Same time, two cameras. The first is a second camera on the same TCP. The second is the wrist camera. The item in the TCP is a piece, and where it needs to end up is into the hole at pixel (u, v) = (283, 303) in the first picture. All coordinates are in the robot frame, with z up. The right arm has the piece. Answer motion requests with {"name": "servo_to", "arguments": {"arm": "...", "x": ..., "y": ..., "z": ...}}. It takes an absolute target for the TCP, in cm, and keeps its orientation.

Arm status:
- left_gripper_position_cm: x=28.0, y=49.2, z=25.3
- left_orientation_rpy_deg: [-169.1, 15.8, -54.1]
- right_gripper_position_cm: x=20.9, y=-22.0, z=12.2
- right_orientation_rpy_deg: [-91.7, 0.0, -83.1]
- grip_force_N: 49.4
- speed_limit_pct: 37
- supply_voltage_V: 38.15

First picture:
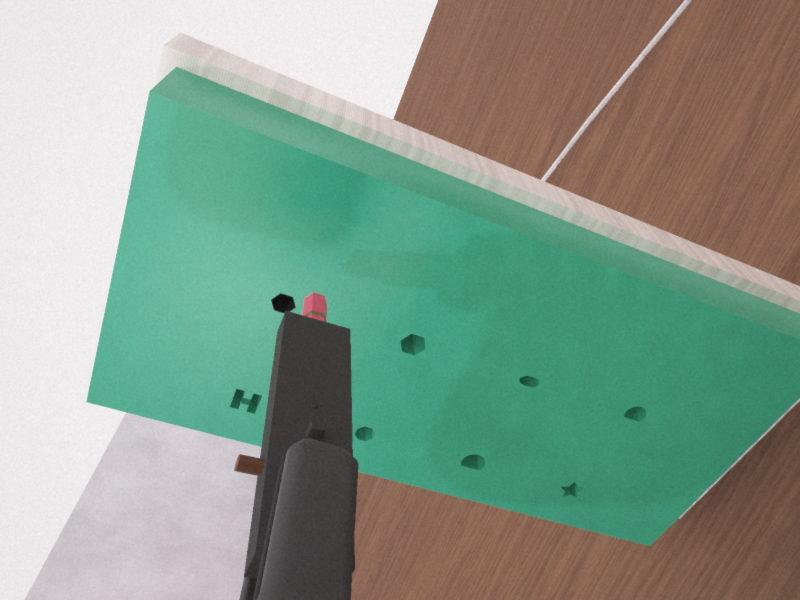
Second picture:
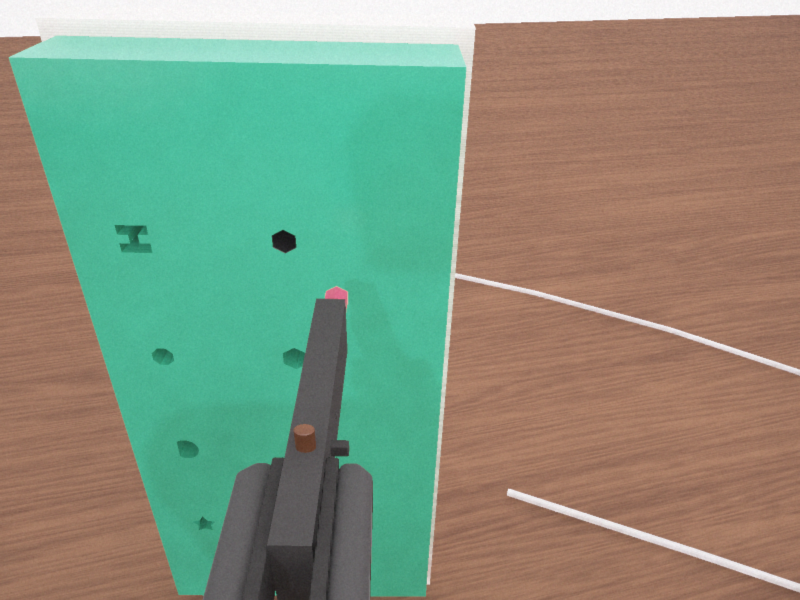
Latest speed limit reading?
37%
